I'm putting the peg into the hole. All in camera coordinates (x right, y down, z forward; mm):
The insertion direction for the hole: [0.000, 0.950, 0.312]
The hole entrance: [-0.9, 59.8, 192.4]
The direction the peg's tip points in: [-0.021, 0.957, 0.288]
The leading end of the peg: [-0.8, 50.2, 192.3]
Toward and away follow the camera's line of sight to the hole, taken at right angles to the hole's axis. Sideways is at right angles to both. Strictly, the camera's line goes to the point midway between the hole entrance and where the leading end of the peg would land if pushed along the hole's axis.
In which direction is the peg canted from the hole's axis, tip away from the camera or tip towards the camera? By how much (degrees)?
Towards, 1.4°

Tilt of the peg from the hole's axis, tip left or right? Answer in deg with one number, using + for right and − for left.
-1.2

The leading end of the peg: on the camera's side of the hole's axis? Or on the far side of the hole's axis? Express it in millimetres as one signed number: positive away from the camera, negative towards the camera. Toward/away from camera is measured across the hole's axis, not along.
2.9
